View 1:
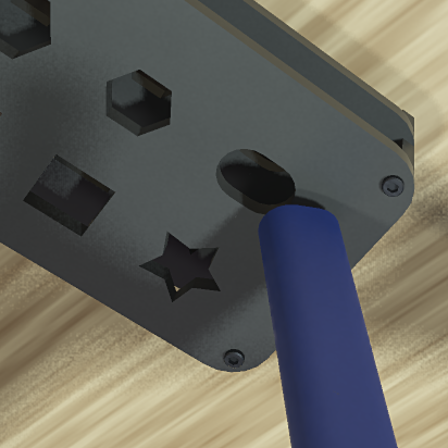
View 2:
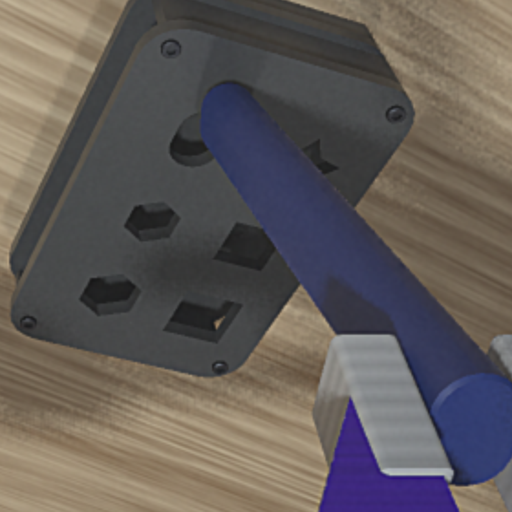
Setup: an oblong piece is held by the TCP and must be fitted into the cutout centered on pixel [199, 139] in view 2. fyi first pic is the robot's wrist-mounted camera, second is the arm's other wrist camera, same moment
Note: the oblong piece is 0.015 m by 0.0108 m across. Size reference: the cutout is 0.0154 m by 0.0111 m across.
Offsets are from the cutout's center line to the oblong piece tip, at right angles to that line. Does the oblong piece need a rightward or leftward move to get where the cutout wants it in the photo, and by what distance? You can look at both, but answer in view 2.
Leftward, 6.6 mm
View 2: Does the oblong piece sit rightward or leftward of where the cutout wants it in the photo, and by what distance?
Rightward, 6.6 mm
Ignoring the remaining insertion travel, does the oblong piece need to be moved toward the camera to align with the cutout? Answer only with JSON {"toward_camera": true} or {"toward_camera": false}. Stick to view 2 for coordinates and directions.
{"toward_camera": false}
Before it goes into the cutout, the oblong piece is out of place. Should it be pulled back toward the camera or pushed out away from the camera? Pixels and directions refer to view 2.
Pushed out
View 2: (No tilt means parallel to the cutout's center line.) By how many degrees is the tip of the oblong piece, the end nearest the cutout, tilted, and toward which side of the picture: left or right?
9° to the left
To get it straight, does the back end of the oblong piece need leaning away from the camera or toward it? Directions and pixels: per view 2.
Away from the camera
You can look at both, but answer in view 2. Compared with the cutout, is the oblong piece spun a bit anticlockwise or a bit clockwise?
anticlockwise
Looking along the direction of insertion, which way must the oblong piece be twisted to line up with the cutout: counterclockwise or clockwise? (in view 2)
clockwise
